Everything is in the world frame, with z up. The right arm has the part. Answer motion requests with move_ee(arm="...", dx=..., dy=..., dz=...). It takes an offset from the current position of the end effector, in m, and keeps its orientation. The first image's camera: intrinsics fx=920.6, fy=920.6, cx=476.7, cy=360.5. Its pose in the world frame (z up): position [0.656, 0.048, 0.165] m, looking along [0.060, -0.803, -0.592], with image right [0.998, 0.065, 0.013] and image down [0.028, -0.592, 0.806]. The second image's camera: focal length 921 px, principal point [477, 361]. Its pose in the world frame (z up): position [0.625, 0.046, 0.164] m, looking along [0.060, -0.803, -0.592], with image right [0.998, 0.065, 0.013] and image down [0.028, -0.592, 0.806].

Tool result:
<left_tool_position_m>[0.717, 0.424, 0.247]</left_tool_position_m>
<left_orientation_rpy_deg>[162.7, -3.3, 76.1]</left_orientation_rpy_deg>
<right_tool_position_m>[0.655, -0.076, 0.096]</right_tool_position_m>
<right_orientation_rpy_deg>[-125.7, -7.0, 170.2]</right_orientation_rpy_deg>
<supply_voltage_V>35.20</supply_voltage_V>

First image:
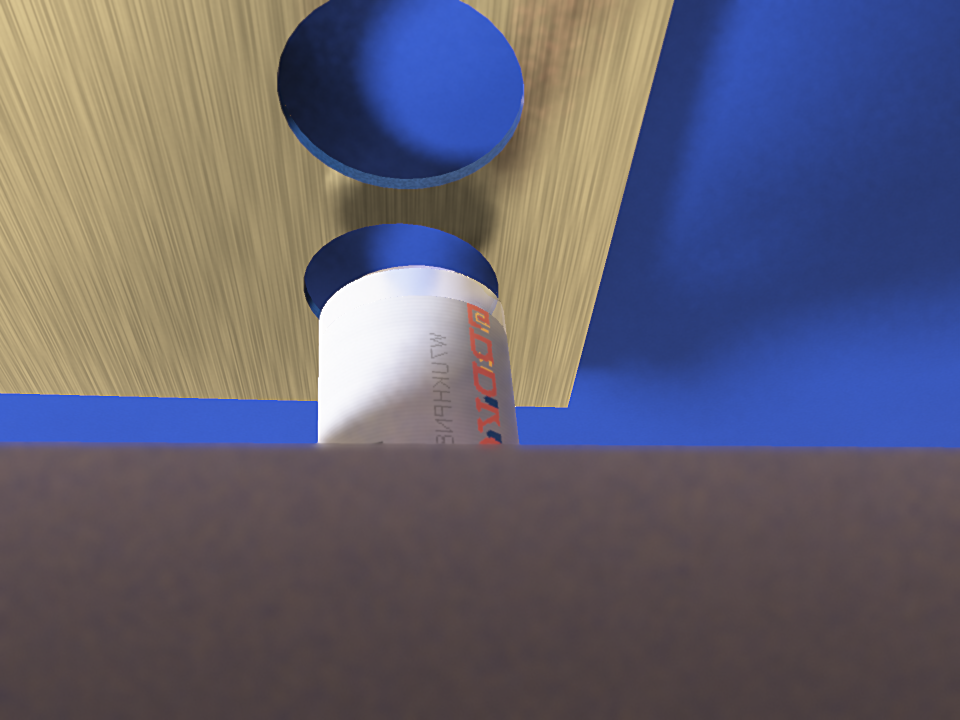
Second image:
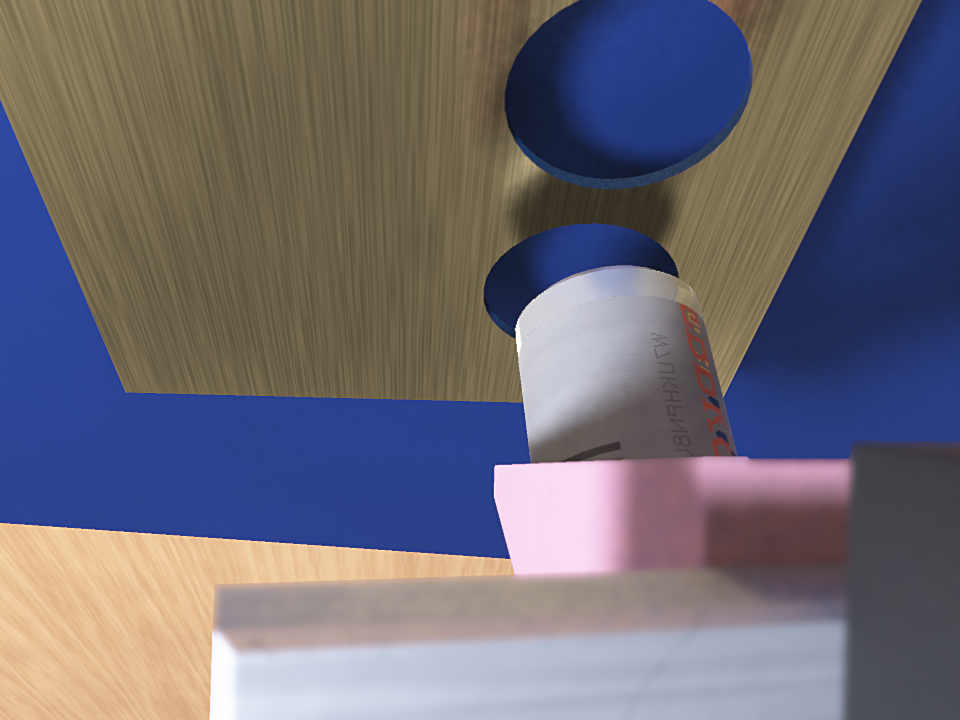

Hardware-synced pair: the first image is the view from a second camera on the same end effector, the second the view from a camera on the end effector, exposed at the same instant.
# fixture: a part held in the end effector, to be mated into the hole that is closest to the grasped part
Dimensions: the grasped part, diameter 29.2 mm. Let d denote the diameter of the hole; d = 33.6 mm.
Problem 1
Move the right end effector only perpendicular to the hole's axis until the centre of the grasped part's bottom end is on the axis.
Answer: move_ee(arm="right", dx=-0.002, dy=-0.007, dz=0.000)

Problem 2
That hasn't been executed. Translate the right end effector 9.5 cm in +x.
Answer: move_ee(arm="right", dx=0.095, dy=0.000, dz=0.000)

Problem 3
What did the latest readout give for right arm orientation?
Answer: [-125.7, -7.0, 170.2]
